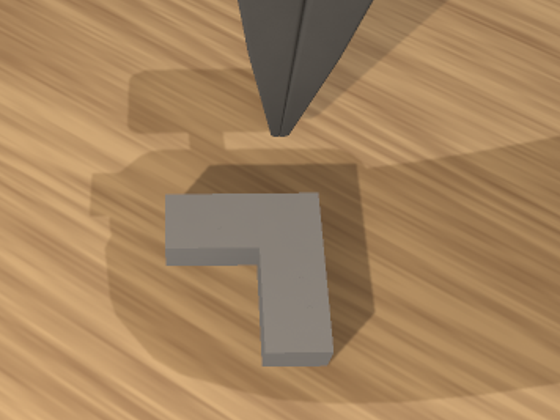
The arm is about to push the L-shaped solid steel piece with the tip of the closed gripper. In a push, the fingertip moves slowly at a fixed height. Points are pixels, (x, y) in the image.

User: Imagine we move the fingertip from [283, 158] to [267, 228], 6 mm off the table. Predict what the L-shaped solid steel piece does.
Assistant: It slides along with almost no turn.
